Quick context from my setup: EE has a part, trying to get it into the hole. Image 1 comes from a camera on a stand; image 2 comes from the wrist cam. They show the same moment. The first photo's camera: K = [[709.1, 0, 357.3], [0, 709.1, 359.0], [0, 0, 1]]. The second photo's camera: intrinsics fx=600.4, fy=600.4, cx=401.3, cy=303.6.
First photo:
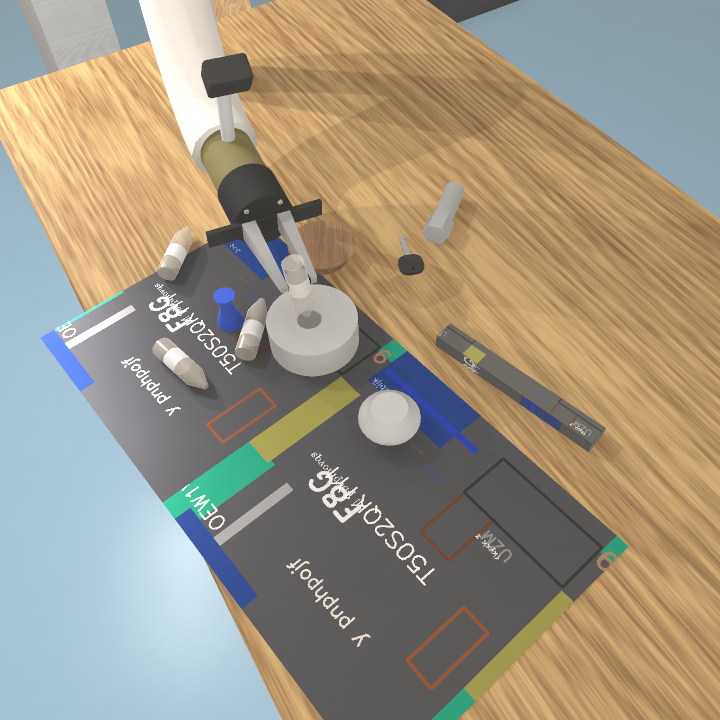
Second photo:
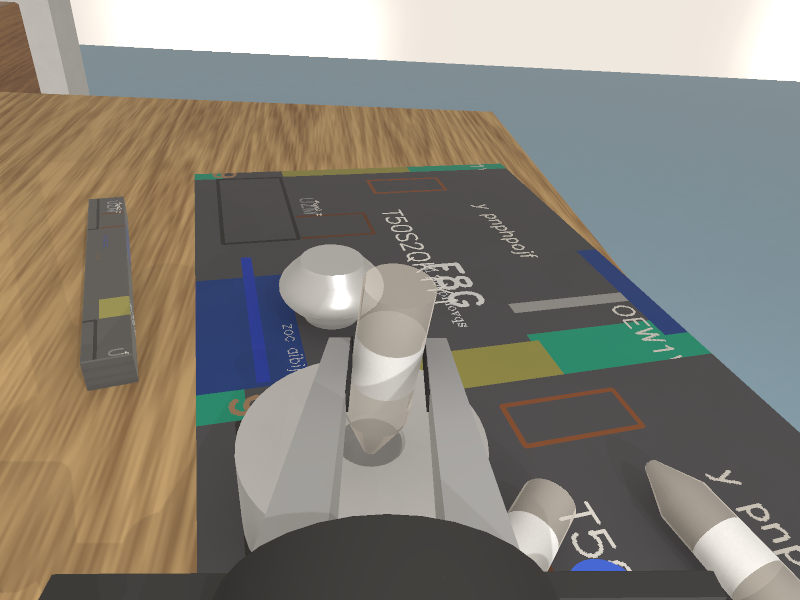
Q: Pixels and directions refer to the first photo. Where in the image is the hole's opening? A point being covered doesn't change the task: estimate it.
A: (309,318)

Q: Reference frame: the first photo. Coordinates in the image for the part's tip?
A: (307,315)

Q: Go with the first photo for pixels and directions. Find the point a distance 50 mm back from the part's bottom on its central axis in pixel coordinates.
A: (297,278)

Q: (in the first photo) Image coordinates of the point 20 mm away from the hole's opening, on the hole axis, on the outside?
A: (307,305)

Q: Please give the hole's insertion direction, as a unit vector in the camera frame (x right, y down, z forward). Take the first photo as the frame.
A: [0.03, 0.59, 0.81]

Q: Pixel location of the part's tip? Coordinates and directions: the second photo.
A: (370,448)

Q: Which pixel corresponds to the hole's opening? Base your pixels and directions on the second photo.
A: (370,439)

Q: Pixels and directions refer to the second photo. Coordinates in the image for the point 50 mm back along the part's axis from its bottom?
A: (390,340)

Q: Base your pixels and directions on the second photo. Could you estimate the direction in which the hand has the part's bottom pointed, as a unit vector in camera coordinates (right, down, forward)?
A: [-0.15, 0.78, 0.61]

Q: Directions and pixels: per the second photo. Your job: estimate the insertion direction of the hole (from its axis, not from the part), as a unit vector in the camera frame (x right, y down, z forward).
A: [-0.07, 0.83, 0.55]

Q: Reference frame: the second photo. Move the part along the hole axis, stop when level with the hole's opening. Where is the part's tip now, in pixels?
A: (370,448)

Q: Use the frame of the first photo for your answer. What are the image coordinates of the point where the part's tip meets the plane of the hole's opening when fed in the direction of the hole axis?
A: (307,315)

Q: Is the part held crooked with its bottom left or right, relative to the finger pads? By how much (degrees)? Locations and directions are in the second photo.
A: left, 8 degrees

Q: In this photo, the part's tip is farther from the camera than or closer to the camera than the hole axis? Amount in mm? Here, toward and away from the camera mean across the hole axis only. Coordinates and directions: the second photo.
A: closer, 4.4 mm

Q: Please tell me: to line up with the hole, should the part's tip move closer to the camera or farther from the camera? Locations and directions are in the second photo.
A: farther

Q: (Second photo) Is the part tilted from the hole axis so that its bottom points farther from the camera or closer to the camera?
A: farther

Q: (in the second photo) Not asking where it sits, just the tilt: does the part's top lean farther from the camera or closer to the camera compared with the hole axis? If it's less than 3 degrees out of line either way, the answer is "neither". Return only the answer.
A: closer

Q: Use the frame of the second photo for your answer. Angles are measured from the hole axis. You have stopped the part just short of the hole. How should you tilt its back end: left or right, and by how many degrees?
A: Left, 4°

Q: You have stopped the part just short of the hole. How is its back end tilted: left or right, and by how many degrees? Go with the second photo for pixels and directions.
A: Right, 4°

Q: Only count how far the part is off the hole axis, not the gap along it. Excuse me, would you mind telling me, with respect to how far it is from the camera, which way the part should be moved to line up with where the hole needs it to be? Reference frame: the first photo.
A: Nearer the camera

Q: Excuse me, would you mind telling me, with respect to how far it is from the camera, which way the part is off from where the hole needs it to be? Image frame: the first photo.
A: Too far from the camera

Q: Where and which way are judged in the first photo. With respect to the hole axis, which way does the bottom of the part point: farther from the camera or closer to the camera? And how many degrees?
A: closer, 3 degrees

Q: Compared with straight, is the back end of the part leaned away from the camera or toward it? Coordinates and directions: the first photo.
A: Away from the camera
